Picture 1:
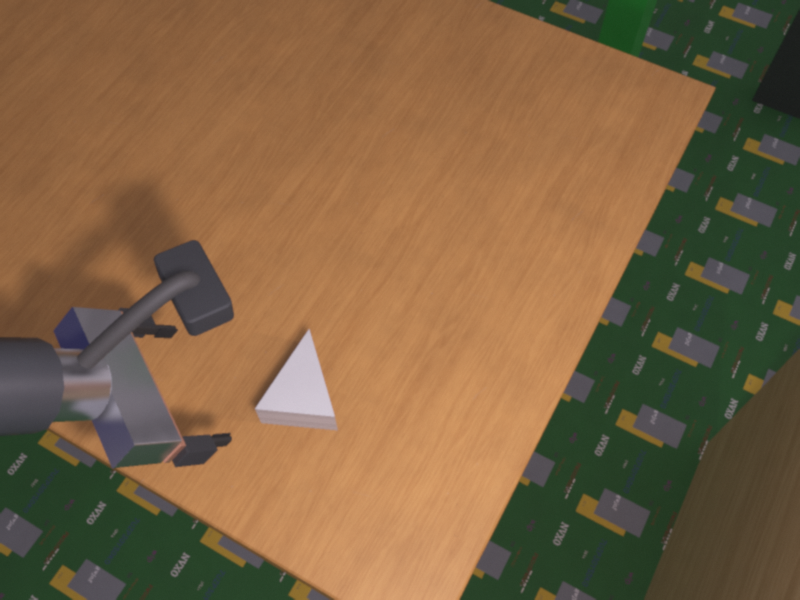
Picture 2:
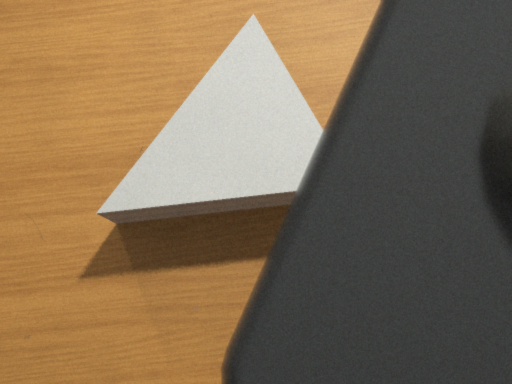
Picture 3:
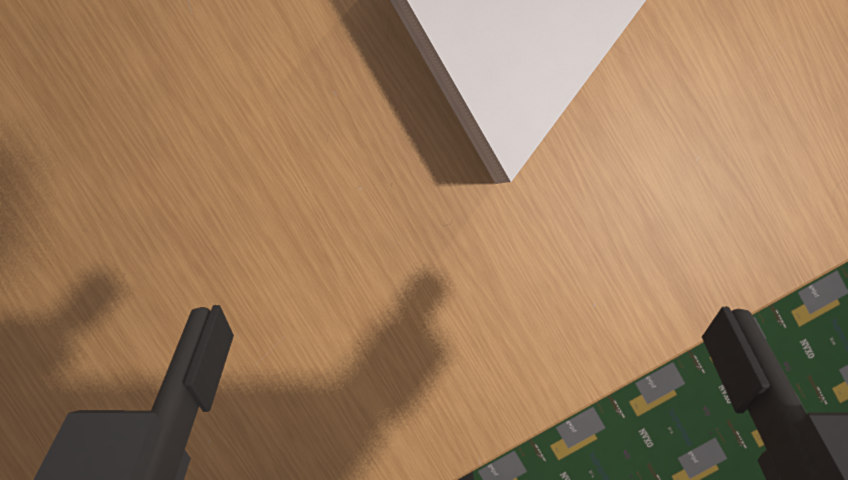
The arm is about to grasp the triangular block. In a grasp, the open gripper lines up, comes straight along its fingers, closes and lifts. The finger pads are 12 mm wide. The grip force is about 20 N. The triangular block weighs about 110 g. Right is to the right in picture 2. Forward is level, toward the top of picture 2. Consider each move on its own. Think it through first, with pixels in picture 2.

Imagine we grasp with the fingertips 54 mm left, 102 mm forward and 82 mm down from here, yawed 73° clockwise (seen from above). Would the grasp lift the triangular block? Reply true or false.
Open fingertips: (130, 3) and (398, 33)
Their height above the table: 15 mm
Way in: clear.
The fingers overlap it by 34 mm from their tips.
They meet a corner or a slope.
That's too steep for friction to hold.
Answer: false

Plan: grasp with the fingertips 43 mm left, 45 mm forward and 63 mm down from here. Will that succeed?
Open fingertips: (233, 284) and (353, 19)
Their height above the table: 34 mm
Way in: clear.
The fingers overlap it by 10 mm from their tips.
They meet a corner or a slope.
That's too steep for friction to hold.
Answer: No

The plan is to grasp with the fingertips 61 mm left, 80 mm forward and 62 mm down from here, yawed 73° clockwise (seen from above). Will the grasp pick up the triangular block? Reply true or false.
Open fingertips: (103, 36) and (393, 70)
Their height above the table: 36 mm
Way in: clear.
The fingers overlap it by 7 mm from their tips.
They meet a corner or a slope.
That's too steep for friction to hold.
Answer: false
